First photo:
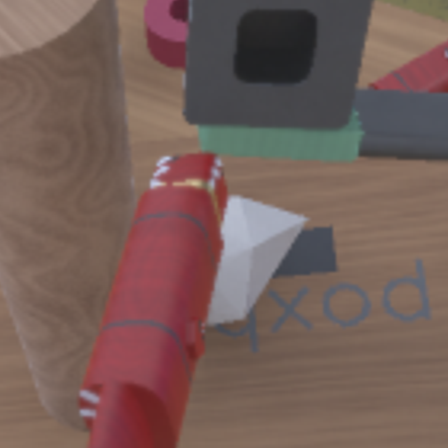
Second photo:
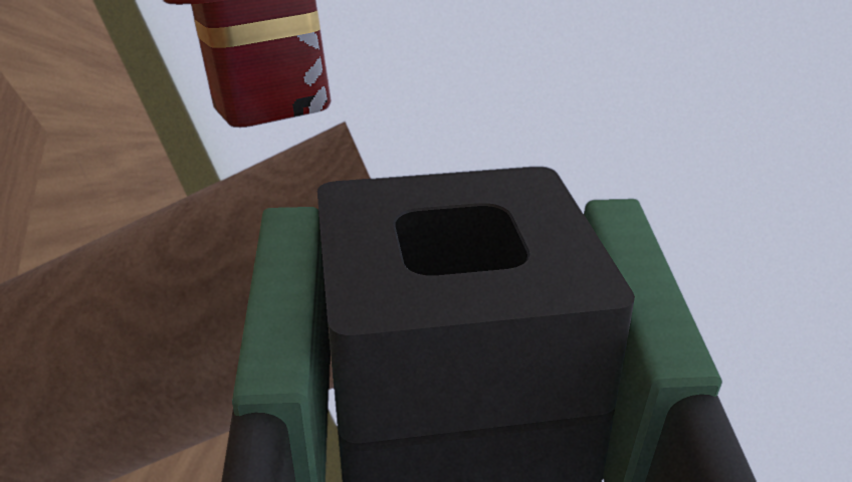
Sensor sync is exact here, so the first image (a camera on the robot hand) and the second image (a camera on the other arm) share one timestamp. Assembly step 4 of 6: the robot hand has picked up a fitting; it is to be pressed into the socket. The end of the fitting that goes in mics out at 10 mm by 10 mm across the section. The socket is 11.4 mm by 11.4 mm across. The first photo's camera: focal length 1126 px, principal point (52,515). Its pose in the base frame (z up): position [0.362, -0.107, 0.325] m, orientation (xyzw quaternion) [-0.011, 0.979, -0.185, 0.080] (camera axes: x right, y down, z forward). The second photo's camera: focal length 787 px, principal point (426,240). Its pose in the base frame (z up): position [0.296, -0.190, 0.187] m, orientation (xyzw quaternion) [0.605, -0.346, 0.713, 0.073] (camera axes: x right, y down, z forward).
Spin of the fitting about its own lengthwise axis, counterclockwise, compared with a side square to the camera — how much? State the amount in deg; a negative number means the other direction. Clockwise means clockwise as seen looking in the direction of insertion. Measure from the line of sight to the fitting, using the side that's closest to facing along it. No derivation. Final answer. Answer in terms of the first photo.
+25
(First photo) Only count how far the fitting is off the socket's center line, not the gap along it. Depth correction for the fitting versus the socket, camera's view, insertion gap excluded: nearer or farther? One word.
nearer
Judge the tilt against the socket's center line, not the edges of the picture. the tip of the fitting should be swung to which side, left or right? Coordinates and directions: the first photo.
left
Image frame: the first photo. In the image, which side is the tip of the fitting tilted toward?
Right
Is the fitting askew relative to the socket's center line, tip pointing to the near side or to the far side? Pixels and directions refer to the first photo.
Near side
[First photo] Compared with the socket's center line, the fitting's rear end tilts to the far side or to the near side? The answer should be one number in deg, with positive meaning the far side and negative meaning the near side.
+3
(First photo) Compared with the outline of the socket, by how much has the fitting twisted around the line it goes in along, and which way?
Anticlockwise, 16°.
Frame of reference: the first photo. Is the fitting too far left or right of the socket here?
left
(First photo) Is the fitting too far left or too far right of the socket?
left
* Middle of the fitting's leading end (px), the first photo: (193,180)
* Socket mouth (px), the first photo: (275,48)
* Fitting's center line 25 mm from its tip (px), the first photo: (163,290)
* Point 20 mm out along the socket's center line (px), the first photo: (279,121)
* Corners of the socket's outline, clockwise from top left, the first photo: (240,9), (320,11), (308,85), (232,83)
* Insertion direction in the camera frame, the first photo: [0.10, -0.76, 0.64]
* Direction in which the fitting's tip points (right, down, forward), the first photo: [0.24, -0.79, 0.56]
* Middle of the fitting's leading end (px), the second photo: (272,108)
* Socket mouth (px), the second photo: (459,236)
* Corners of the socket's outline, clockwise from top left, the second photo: (392,211), (504,202), (534,265), (407,276)
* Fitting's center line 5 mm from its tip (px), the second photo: (262,56)
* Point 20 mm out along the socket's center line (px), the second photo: (464,26)
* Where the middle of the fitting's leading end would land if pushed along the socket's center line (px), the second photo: (282,195)
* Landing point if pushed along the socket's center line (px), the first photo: (194,145)
